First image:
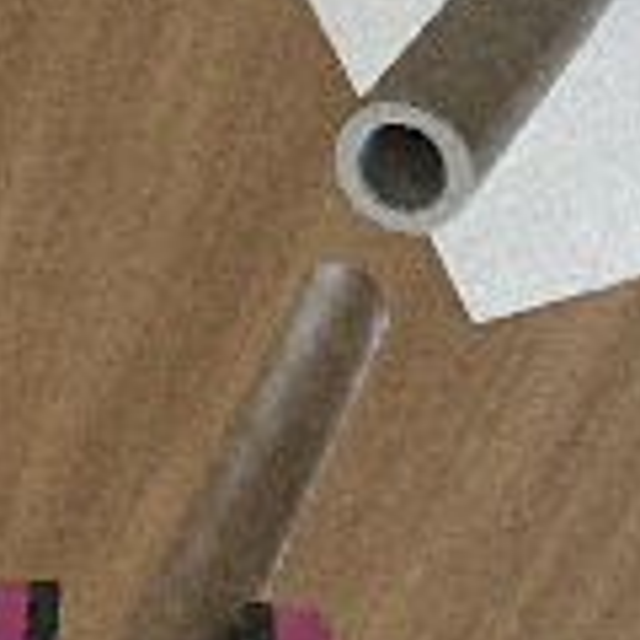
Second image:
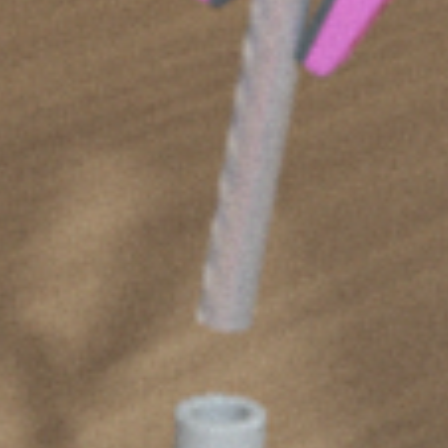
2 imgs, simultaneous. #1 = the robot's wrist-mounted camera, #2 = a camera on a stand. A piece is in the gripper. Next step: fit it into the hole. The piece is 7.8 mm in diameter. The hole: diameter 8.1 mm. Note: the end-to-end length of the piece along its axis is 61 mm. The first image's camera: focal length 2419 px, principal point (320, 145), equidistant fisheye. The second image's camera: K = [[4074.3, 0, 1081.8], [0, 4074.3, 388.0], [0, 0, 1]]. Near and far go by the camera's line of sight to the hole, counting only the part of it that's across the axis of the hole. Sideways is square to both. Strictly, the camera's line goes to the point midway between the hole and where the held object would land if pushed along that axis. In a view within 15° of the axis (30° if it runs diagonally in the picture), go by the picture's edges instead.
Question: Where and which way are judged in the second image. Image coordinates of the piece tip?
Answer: (224, 319)
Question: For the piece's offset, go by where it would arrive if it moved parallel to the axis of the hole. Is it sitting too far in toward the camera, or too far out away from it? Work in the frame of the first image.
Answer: Too far out away from it
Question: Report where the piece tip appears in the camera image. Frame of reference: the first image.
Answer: (342, 305)
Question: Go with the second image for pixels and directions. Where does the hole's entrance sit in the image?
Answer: (220, 410)
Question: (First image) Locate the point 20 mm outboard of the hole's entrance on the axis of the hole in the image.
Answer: (310, 280)
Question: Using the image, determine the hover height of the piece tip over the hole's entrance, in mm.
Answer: 15.7 mm
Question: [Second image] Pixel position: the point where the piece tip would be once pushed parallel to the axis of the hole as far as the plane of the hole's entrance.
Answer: (219, 422)
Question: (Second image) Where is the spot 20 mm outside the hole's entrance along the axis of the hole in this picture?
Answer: (226, 279)
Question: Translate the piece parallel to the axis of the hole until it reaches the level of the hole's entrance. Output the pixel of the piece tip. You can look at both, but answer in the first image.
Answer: (410, 215)
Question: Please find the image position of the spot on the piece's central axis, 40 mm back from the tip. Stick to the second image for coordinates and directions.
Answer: (271, 56)
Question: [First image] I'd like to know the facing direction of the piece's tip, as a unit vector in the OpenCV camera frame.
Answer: [0.26, -0.47, 0.85]
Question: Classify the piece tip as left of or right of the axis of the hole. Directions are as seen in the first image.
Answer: right
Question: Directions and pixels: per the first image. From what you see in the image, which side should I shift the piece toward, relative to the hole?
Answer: The left
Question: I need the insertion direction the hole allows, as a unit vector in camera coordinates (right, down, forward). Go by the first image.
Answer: [0.38, -0.43, 0.82]
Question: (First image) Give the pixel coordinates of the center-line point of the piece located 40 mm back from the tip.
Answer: (193, 617)
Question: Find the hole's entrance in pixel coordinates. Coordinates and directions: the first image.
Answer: (400, 167)
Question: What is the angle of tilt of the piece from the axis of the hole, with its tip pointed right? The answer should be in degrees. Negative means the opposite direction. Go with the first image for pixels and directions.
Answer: -7
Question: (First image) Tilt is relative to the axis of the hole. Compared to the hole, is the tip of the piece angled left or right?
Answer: Left.
